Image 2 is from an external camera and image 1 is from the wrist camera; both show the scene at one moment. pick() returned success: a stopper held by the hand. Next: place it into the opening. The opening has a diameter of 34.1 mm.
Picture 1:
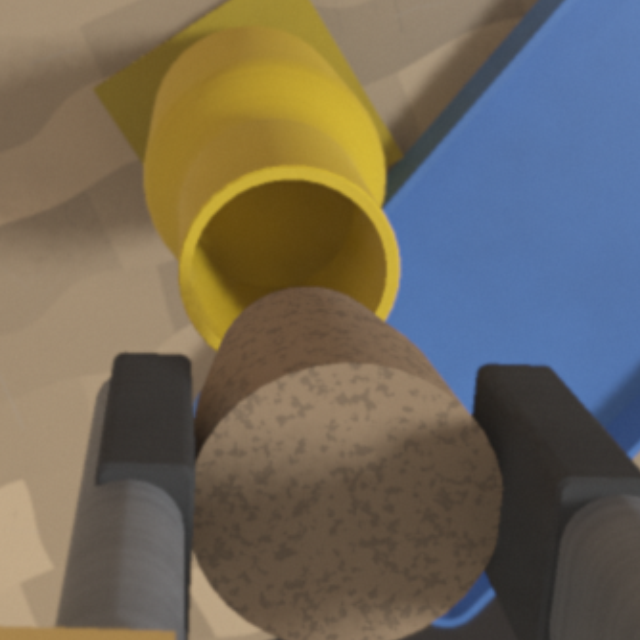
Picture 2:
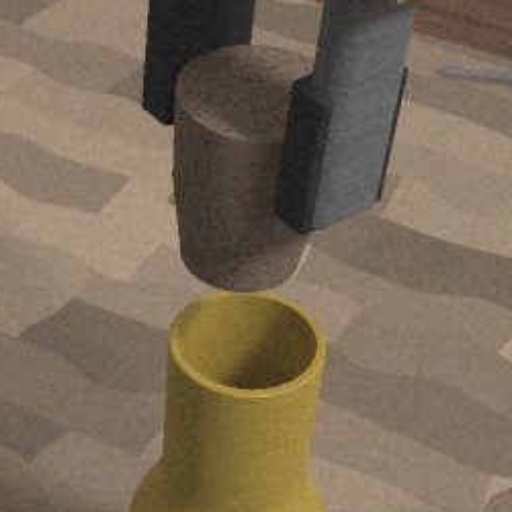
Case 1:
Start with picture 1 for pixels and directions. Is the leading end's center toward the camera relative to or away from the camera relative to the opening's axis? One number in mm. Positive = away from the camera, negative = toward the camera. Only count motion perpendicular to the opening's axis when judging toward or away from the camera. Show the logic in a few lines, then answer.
Picture 1: leading end at (304, 372), opening at (288, 274)
Picture 2: leading end at (239, 254), opening at (247, 340)
Let g be the gap along the axis, d the offset away from picture 1's camera, and s the offset to the right in picture 1
s ≈ -1.4 mm
In picture 1 it looks 14.9 mm out along the axis: 0.33 g + 0.94 d + 0.01 s = 14.9
In picture 2 it looks 19.2 mm out along the axis: 0.74 g - 0.58 d - 0.33 s = 19.2
Solving: g = 29.6 mm, d = 5.5 mm
Answer: 5.5

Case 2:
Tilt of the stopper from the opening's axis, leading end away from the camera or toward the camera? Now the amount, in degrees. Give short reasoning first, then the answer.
If it were straight, the stopper would be seen about 24° from end-on
It's seen about 23° from end-on
Its tail end leans 24 - 23 = 1° toward the camera, so its leading end points away from the camera
Answer: 1 degree away

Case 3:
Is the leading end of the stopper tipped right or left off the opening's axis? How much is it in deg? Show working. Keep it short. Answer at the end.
Leading end at (304, 372)
30 mm back along its center line: (330, 463)
If it were straight, that would be at (327, 470)
The difference has a component of 4.8 px right
At about 8.1 px/mm, that's 4.8 / 8.1 = 0.6 mm
Its tail end leans asin(0.6 / 30) = 1° that way, so its leading end points left
Answer: 1 degree left
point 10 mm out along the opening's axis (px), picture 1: (293, 293)
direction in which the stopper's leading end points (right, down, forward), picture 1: [0.00, -0.26, 0.97]
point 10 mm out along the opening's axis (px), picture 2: (250, 309)
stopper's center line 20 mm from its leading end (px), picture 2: (249, 181)
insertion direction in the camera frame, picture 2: [-0.02, 0.63, 0.78]
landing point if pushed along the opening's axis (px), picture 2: (230, 350)
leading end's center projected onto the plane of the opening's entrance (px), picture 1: (287, 304)

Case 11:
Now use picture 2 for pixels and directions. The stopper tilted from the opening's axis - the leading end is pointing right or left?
left

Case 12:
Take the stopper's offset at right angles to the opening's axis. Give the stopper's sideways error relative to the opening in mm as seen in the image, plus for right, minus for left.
-3.9 mm

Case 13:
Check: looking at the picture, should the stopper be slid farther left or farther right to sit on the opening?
Farther right
